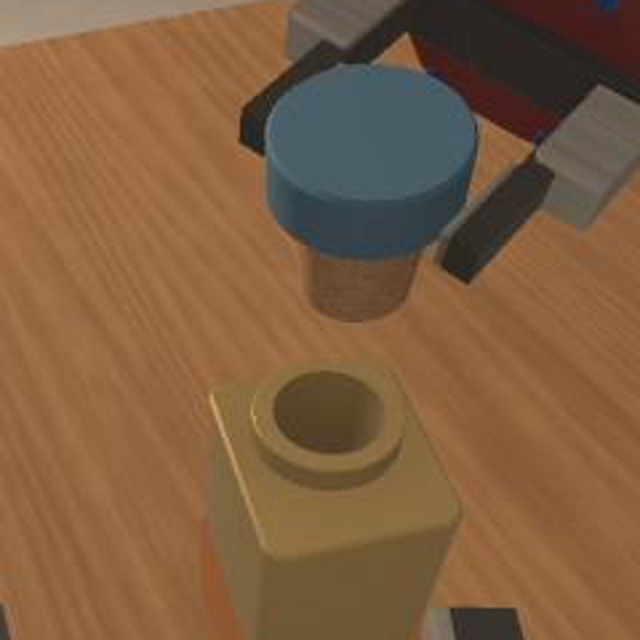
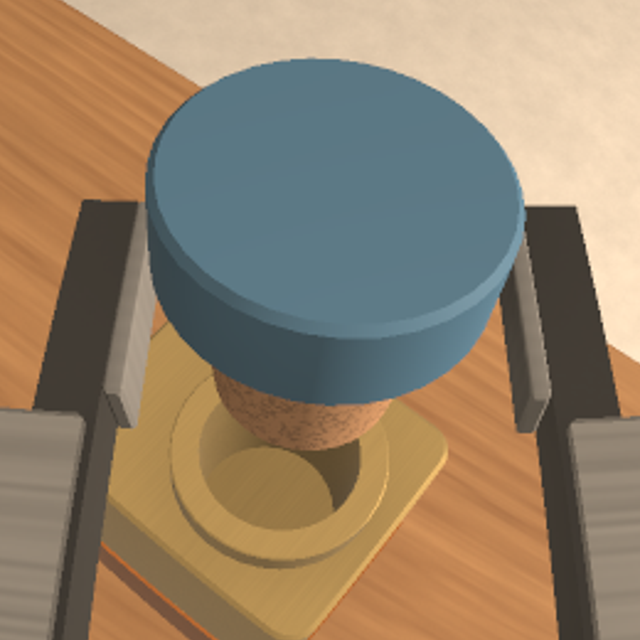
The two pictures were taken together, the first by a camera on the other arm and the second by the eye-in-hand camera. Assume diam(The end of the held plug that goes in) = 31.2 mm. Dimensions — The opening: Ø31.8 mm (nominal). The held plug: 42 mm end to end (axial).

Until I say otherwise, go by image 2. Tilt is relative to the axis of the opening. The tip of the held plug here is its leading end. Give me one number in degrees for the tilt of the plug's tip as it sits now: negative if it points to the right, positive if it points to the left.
-2°

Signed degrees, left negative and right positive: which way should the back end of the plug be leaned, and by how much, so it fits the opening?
+2°

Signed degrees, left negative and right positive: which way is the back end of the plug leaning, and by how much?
-2°

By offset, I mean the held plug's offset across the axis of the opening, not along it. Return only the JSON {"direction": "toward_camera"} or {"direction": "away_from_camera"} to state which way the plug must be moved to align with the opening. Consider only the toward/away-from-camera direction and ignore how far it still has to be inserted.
{"direction": "away_from_camera"}

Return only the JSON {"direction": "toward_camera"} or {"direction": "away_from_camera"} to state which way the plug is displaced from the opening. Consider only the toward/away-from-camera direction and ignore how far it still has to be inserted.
{"direction": "toward_camera"}

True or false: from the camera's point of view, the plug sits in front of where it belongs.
True

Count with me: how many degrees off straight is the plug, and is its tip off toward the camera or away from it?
6 degrees, toward the camera.

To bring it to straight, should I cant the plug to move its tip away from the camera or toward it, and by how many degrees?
Tip away from the camera, 6°
